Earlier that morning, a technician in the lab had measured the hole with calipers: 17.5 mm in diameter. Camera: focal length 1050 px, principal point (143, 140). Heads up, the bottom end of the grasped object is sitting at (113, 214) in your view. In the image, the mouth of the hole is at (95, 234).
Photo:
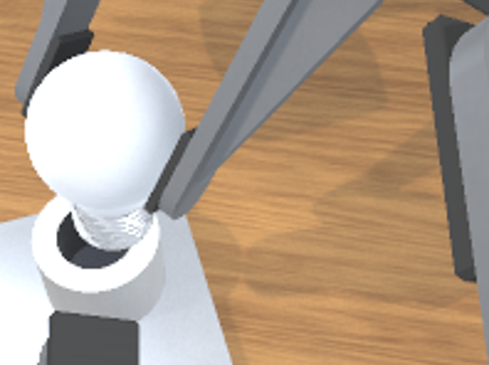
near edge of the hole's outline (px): (102, 268)
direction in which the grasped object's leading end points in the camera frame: [0.02, 0.48, 0.88]
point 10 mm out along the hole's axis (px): (89, 210)
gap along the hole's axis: 19.5 mm
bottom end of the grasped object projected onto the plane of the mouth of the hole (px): (123, 261)

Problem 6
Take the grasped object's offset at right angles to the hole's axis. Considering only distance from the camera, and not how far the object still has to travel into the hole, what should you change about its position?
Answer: Move it farther from the camera

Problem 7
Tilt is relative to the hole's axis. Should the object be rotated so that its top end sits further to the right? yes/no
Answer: no

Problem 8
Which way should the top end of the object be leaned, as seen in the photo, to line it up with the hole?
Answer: Left

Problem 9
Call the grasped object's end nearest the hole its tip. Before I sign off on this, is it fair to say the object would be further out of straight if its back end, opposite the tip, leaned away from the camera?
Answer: No

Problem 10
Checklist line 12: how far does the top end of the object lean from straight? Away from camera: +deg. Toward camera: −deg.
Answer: -8.6°
